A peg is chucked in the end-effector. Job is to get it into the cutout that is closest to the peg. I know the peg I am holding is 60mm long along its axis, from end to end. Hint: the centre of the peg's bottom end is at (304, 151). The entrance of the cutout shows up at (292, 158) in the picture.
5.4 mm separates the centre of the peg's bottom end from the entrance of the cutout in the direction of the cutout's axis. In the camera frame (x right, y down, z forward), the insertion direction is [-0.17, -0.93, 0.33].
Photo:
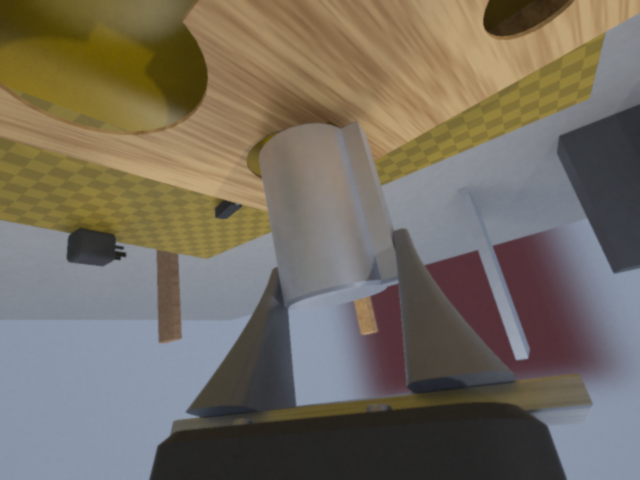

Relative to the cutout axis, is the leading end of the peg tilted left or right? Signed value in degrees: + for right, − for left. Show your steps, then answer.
Leading end at (304, 151)
50 mm back along its center line: (331, 271)
If it were straight, that would be at (327, 271)
The difference has a component of 4.2 px right
At about 2.84 px/mm, that's 4.2 / 2.84 = 1.5 mm
Its back end leans asin(1.5 / 50) = 2° that way, so its leading end points left
So: -2
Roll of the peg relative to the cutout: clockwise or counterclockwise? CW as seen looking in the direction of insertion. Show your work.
Across its leading end, its midline runs from (263, 171) to (350, 129)
Matched to the cutout, that would run from (270, 174) to (344, 124)
So it's rolled about 14° clockwise
So: Clockwise
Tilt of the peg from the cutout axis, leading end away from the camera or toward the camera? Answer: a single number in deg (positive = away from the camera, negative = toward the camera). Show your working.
If it were straight, the peg would be seen about 56° from end-on
It's seen about 58° from end-on
Its back end leans 58 - 56 = 2° away from the camera, so its leading end points toward the camera
So: -2
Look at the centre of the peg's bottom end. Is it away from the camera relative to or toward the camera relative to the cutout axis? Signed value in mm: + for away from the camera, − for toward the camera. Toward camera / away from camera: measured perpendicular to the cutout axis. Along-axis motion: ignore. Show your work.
Leading end at (304, 151), cutout at (292, 158)
Gap along the axis ≈ 5.4 mm
Pushed straight in, it lands at (302, 140)
Its miss has a component of 16.7 px toward the camera
Scale that way ≈ 1.38 px/mm
Offset = 16.7 / 1.38 = 12.1 mm
So: -12.1
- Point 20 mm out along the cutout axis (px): (299, 199)
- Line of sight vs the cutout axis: 57°
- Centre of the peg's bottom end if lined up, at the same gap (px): (294, 169)
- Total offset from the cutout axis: 13.3 mm
